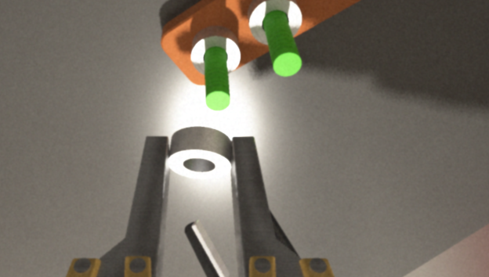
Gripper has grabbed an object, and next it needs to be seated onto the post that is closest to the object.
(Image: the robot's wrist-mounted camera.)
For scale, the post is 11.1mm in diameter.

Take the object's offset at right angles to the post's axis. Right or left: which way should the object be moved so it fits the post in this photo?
right
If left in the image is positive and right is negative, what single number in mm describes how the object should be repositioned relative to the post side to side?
-7.2 mm
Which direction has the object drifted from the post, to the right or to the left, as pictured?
It has drifted to the left.
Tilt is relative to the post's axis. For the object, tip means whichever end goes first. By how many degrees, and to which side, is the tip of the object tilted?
5.3° to the right
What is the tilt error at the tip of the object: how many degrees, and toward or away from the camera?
16.0° toward the camera
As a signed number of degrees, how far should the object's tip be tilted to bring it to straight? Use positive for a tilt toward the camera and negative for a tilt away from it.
-16.0°
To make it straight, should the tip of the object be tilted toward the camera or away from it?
The tip should be tilted 16.0° away from the camera.
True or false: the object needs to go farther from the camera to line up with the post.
False
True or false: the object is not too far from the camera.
False
